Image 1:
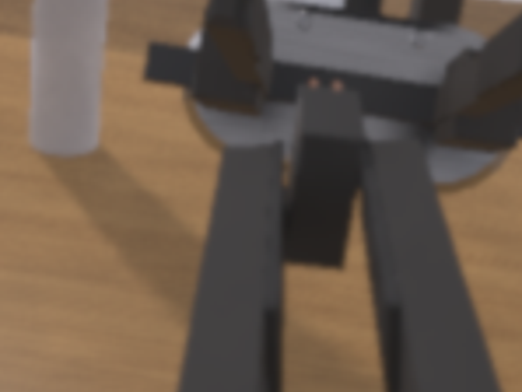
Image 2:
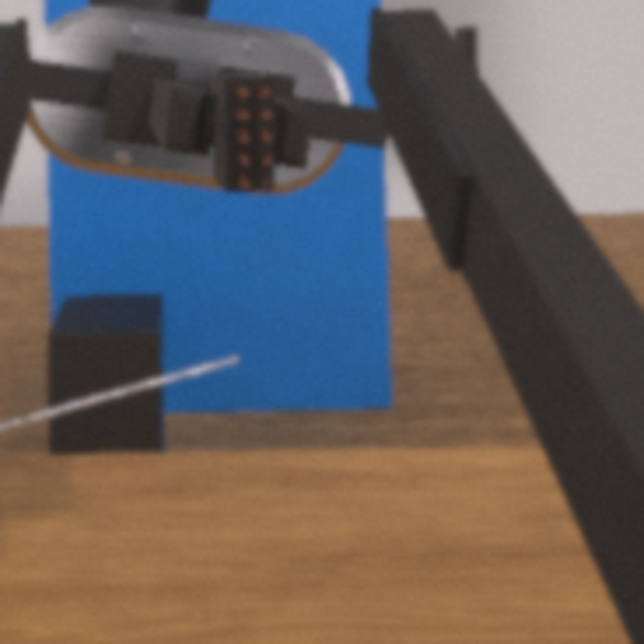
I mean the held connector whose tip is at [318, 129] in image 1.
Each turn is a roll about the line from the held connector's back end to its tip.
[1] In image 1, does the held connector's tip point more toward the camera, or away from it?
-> Away
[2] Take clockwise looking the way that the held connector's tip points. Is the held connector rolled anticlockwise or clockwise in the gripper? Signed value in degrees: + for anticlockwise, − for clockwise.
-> -9
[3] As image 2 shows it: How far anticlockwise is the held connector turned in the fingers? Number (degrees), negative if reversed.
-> 9
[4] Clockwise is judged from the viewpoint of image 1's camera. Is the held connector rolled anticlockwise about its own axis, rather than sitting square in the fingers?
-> No
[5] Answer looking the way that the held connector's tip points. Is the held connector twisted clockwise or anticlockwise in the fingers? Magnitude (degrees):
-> Clockwise, 9 degrees
